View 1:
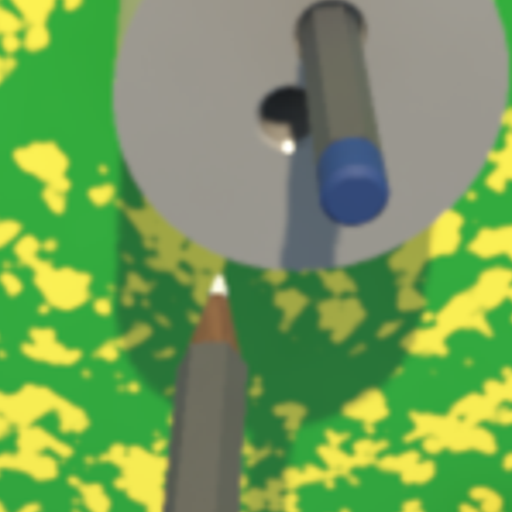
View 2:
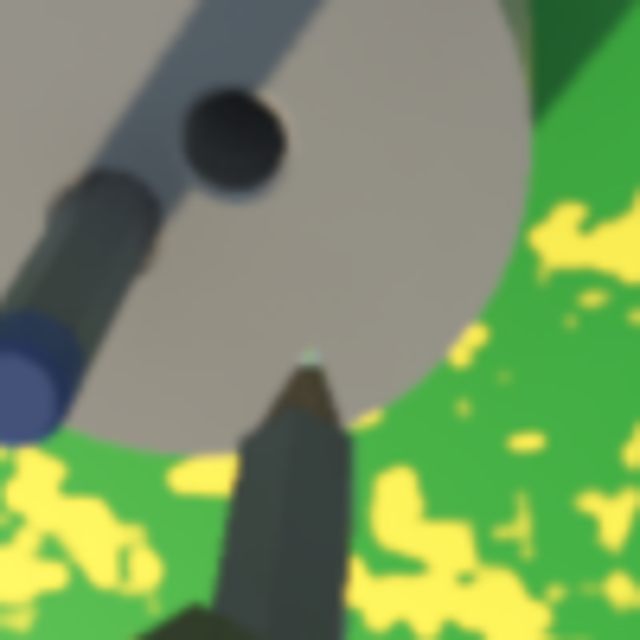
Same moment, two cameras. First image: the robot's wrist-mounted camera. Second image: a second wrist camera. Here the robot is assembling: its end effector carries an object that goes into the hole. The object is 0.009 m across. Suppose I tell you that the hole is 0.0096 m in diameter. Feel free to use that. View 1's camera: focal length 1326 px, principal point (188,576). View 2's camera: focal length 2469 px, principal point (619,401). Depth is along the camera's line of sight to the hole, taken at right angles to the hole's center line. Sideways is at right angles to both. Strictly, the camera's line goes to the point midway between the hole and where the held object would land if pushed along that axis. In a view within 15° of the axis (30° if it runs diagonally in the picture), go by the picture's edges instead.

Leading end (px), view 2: (311,354)
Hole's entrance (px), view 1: (289,117)
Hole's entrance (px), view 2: (233,143)
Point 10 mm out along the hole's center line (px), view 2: (220,173)
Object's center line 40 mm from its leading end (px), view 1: (203,473)
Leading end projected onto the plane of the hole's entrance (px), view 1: (215,125)
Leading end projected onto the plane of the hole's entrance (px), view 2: (348,204)
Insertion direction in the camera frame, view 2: [-0.03, -0.35, 0.94]
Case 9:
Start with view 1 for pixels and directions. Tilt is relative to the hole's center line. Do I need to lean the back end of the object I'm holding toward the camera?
No.
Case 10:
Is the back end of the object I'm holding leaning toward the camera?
Yes.
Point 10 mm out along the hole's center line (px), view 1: (292,151)
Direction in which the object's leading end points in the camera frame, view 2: [-0.07, -0.40, 0.91]
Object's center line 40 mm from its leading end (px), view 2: (281,606)
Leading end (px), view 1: (219,279)
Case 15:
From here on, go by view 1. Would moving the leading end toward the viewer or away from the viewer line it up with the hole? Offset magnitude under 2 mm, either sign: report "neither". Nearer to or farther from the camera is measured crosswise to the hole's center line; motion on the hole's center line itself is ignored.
neither
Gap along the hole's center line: 41 mm
